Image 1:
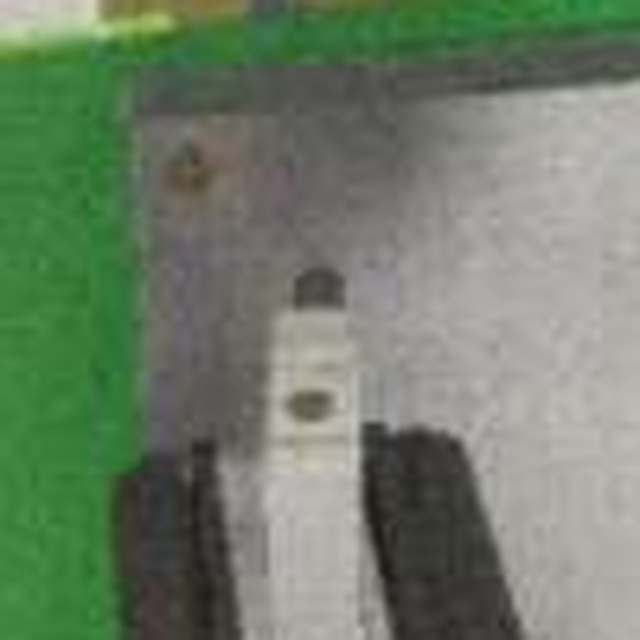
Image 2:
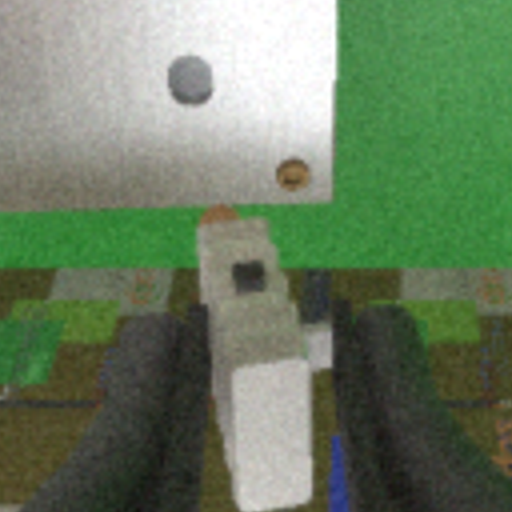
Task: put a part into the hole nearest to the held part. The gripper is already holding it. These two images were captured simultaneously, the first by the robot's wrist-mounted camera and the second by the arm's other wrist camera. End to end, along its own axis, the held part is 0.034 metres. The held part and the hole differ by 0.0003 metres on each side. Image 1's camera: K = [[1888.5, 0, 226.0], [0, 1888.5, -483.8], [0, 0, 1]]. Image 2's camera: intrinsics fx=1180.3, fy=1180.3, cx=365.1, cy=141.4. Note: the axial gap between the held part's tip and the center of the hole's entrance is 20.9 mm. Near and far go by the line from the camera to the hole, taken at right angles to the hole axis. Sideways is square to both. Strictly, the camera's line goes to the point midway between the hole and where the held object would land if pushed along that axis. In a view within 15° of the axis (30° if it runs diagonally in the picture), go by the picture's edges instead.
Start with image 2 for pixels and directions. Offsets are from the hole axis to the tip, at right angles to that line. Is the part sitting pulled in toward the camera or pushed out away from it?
Pushed out away from the camera, 6 mm.
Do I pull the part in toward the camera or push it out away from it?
Pull it in toward the camera, 6 mm.
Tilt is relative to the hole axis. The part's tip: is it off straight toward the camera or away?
Away, by 6°.
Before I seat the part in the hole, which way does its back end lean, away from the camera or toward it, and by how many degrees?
Toward the camera, by 6 degrees.
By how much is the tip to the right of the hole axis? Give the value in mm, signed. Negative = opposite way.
4
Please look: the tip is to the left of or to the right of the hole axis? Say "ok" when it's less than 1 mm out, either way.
right
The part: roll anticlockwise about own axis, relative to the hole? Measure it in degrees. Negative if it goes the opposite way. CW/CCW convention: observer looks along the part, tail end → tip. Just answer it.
0
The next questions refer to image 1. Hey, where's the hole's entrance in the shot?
[319, 301]
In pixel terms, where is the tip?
[314, 334]
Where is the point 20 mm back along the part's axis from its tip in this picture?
[315, 468]
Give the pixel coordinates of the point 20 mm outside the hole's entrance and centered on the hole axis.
[355, 393]
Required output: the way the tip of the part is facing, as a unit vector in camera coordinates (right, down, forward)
[0.04, -0.10, 0.99]
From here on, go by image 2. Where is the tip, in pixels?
[219, 226]
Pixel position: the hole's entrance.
[190, 81]
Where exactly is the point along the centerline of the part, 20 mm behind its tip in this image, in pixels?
[248, 338]
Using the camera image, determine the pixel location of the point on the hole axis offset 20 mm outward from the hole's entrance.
[183, 178]
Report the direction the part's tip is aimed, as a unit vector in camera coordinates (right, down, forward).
[-0.24, -0.49, 0.84]
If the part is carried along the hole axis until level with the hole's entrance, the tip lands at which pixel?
[222, 121]
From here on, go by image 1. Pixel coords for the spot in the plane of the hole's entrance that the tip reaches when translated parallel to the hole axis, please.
[281, 244]
